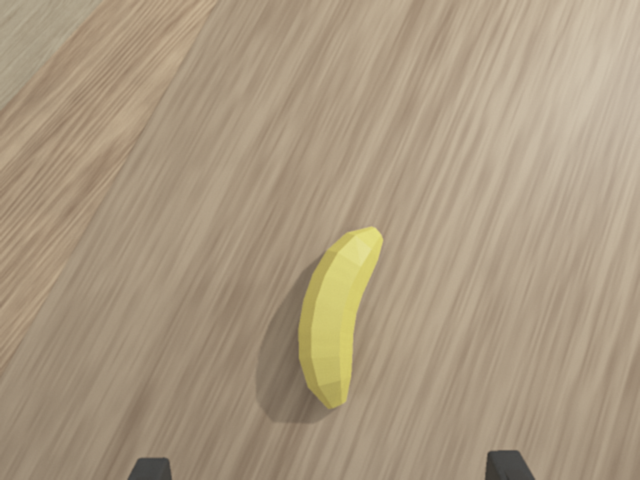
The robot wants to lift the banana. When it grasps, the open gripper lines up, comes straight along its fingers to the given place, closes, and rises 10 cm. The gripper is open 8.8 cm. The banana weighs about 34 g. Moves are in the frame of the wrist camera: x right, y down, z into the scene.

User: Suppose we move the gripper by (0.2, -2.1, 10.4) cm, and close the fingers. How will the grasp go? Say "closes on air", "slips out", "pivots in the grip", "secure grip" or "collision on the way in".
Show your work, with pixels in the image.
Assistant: Open fingertips: (242, 331) and (415, 327)
Their height above the table: 0.9 cm
Way in: clear.
The fingers overlap it by 1.9 cm from their tips.
Width at the pads: 2.8 cm
Once gripped, the pads press on it about 10° from head-on.
Weight: about 34 g
Center of mass: (336, 308)
The pads can hold that.
Answer: secure grip
